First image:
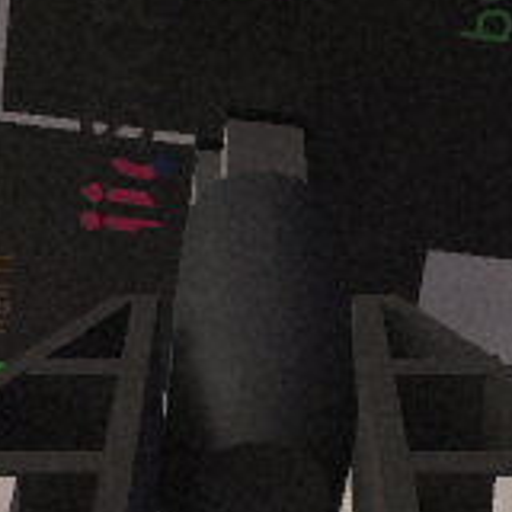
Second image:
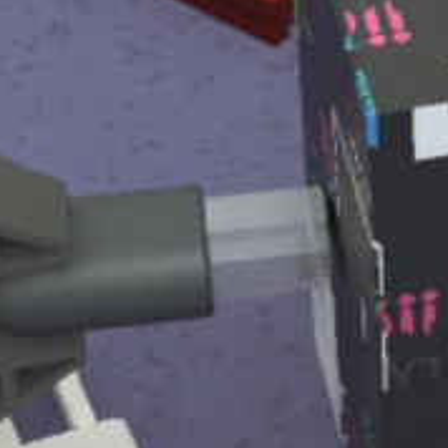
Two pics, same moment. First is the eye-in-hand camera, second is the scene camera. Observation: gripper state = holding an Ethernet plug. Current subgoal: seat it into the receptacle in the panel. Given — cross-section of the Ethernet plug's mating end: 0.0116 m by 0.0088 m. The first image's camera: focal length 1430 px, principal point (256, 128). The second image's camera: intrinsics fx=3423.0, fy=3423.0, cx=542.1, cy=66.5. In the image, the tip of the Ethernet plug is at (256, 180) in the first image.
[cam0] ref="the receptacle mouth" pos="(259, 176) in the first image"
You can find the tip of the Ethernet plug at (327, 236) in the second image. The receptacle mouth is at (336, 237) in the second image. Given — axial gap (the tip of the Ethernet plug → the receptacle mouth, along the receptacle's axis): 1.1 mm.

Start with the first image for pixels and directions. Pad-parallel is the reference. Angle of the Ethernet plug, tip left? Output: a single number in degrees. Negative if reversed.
0
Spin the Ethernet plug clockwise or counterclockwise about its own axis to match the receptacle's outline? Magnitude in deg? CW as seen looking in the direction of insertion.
0°
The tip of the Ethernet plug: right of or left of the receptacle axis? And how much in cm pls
Left, 0.03 cm
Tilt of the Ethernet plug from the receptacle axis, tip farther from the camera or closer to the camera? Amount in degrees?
Closer, 6°
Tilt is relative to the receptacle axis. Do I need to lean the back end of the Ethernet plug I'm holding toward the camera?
Yes.
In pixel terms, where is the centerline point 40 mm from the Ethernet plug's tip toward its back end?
(256, 476)
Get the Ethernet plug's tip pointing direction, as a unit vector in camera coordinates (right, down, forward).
[0.00, -0.44, 0.90]
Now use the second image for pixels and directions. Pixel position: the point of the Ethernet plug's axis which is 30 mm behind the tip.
(87, 262)
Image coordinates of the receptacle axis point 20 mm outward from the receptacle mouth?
(177, 263)
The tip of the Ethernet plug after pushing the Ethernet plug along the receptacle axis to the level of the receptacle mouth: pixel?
(336, 235)
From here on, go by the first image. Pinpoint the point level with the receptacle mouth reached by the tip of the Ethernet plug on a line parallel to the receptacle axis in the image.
(256, 175)
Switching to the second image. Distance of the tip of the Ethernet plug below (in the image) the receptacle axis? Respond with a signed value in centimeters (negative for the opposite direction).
-0.02
